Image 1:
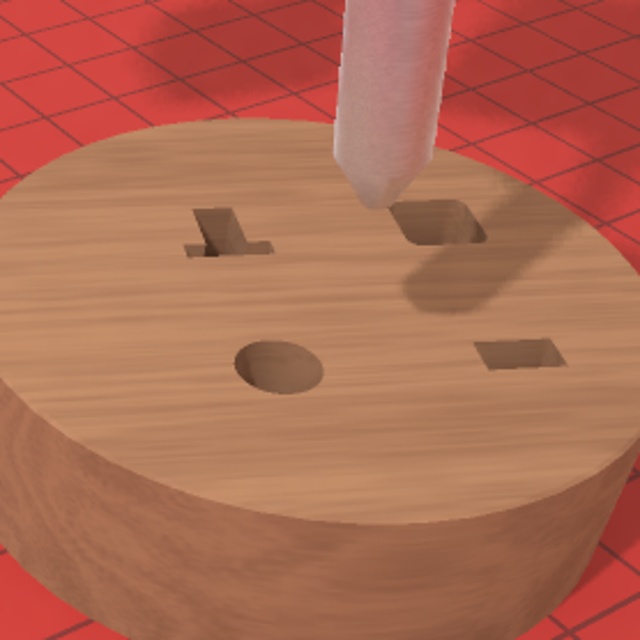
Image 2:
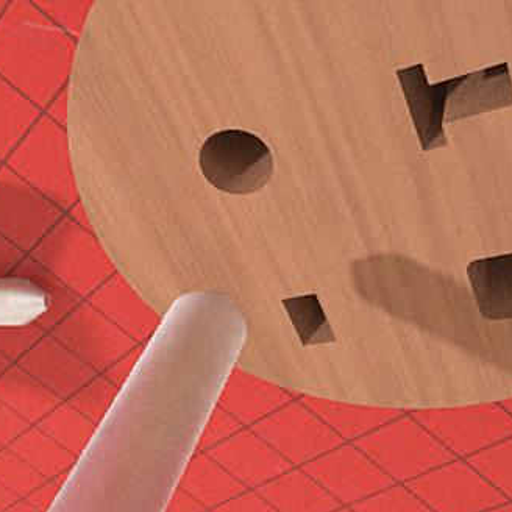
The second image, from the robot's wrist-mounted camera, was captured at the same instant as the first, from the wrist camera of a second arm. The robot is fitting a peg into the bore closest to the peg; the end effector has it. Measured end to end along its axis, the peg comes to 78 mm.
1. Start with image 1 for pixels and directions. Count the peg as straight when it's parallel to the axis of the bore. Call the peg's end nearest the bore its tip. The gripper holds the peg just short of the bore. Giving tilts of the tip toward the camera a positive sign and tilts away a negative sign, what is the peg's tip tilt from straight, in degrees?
-3°
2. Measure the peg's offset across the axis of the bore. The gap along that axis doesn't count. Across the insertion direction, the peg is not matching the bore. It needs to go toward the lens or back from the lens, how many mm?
Toward the lens, 4 mm.
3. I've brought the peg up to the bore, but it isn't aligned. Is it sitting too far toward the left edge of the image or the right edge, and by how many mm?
The right edge, 8 mm
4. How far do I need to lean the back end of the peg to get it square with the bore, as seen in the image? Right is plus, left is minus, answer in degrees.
6°
